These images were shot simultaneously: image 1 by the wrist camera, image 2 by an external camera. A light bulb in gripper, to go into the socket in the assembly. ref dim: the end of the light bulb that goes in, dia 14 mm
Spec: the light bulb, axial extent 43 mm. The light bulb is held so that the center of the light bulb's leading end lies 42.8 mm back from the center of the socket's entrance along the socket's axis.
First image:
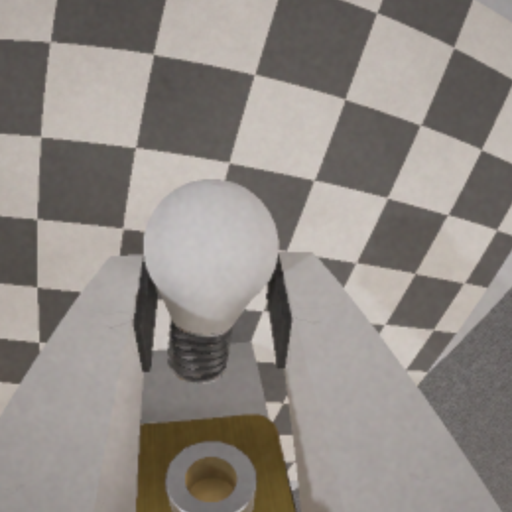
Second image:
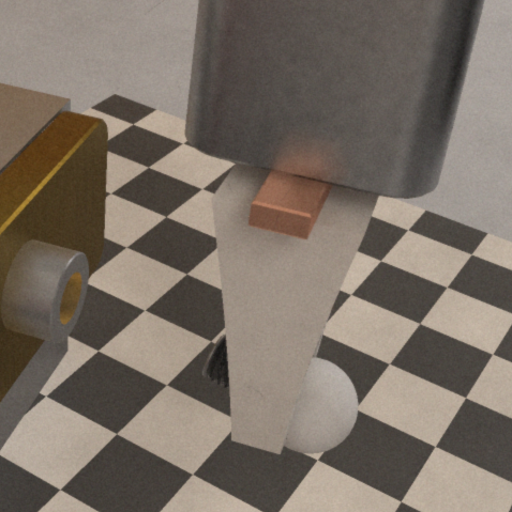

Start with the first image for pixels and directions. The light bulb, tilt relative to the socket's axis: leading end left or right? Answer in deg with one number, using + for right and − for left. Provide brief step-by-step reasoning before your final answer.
Leading end at (196,365)
30 mm back along its center line: (210,246)
If it were straight, that would be at (189,259)
The difference has a component of 21.7 px right
At about 5.25 px/mm, that's 21.7 / 5.25 = 4.1 mm
Its rear end leans asin(4.1 / 30) = 8° that way, so its leading end points left
Answer: -8
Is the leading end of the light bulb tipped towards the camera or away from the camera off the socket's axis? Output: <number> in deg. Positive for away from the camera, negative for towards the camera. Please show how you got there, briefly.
Leading end at (196,365)
30 mm back along its center line: (210,246)
If it were straight, that would be at (189,259)
The difference has a component of 13.9 px away from the camera
At about 3.0 px/mm, that's 13.9 / 3.0 = 4.6 mm
Its rear end leans asin(4.6 / 30) = 9° that way, so its leading end points towards the camera
Answer: -9
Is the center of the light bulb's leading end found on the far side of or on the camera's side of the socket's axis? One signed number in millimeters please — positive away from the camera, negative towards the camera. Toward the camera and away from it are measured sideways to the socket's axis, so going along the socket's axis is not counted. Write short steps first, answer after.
The first image: leading end at (196,365), socket at (210,479)
The second image: leading end at (213,354), socket at (70,298)
Let g be the gap along the axis, d the offset away from the first image's camera, and s the offset to the right in the first image
s ≈ -1.8 mm
In the first image it looks 26.1 mm out along the axis: 0.45 g + 0.89 d + 0.01 s = 26.1
In the second image it looks 42.6 mm out along the axis: 0.95 g + 0.19 d - 0.25 s = 42.6
Solving: g = 42.8 mm, d = 7.7 mm
Answer: 7.7
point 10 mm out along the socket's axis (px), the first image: (210,462)
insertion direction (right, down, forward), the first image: [-0.01, 0.73, 0.68]
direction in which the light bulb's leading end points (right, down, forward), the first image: [-0.13, 0.83, 0.54]
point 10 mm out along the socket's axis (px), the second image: (103,307)
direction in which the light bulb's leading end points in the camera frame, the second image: [-0.87, -0.44, 0.23]
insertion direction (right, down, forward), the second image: [-0.95, -0.24, 0.20]
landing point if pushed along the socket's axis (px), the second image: (72,315)
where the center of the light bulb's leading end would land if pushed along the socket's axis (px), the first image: (203,457)
